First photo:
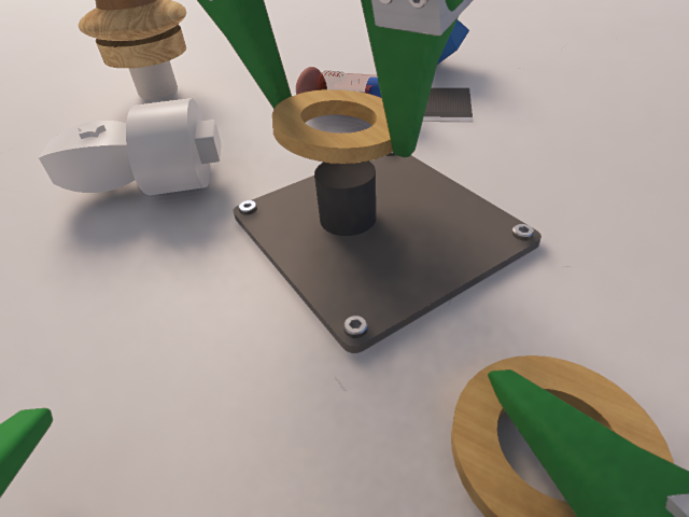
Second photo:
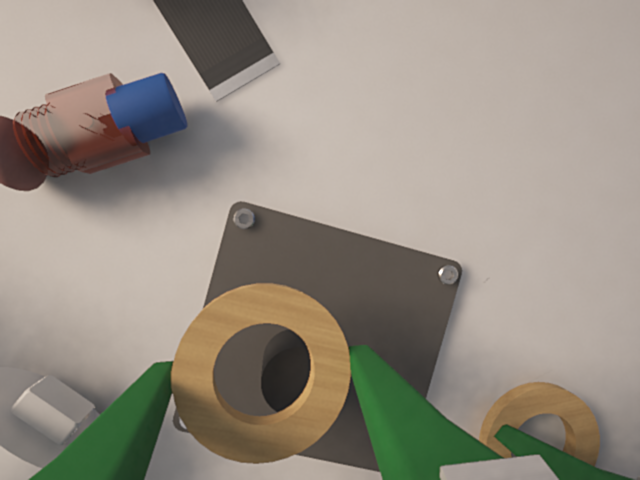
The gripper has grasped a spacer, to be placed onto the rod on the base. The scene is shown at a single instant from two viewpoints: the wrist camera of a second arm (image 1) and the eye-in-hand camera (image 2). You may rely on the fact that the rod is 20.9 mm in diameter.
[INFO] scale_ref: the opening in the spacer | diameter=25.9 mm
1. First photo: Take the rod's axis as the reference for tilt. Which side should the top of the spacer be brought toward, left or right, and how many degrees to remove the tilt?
Left, 6°

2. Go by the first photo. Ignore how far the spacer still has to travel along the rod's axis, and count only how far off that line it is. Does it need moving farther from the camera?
No.

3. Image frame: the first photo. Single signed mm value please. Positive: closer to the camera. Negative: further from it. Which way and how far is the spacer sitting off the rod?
-12

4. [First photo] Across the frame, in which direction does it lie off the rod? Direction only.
left

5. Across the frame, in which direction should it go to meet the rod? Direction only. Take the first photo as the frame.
right

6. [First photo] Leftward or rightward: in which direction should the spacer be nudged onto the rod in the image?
Rightward
